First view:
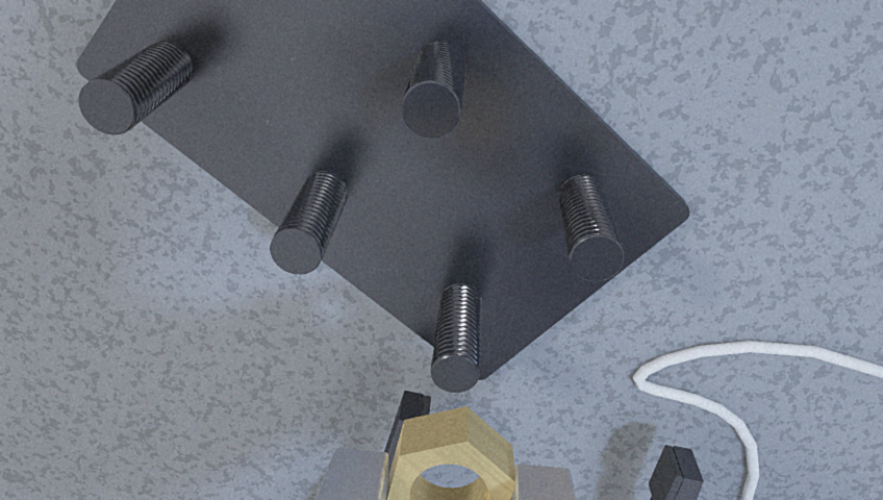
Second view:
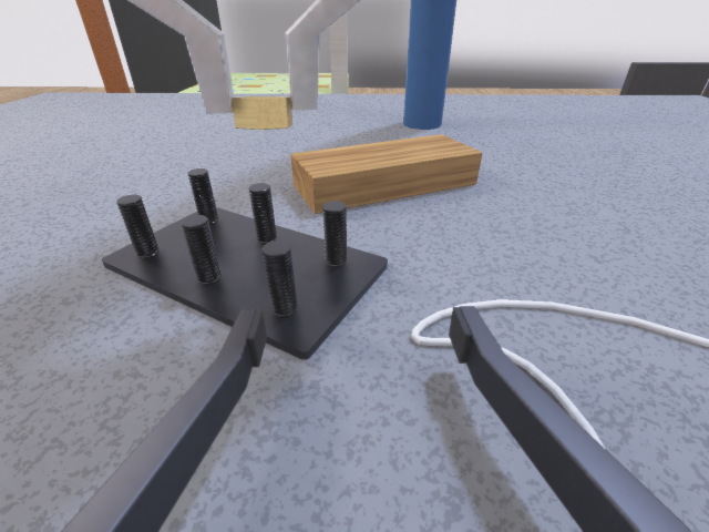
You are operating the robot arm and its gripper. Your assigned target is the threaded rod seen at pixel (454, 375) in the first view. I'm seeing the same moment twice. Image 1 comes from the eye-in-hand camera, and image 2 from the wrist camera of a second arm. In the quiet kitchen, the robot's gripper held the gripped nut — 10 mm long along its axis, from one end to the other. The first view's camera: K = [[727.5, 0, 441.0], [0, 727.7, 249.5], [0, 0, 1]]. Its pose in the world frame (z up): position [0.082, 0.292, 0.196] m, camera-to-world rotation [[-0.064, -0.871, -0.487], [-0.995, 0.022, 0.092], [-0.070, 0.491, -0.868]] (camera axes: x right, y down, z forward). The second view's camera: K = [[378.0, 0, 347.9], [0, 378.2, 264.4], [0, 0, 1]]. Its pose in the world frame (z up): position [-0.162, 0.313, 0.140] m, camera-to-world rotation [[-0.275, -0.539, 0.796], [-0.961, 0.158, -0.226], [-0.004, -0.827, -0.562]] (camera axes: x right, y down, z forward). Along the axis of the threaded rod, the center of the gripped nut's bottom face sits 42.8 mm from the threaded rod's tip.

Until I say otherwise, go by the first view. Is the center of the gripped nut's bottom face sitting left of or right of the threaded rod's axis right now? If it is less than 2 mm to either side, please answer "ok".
ok
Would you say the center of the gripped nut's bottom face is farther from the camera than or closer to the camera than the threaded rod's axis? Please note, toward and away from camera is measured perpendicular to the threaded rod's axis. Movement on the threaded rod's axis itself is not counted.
closer
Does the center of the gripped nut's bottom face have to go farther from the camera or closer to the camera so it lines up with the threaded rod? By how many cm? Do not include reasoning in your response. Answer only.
farther, 1.7 cm
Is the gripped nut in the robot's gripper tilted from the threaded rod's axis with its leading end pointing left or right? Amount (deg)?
left, 2 deg
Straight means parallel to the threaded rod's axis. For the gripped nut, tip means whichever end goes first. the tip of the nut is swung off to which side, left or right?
left
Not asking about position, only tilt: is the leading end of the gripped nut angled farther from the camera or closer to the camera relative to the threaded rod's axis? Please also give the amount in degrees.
farther, 9 deg
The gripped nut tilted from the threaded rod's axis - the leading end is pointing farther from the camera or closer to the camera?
farther
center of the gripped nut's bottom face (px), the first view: x=450, y=457
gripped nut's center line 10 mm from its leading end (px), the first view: x=449, y=496
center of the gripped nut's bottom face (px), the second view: x=265, y=126
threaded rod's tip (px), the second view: x=276, y=247
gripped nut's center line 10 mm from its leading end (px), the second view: x=262, y=97
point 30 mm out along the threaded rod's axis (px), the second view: x=267, y=175
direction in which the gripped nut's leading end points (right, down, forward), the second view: [0.00, 0.90, 0.43]
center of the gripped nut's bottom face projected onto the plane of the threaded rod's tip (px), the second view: x=277, y=227
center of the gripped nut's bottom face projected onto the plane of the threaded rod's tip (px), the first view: x=461, y=317
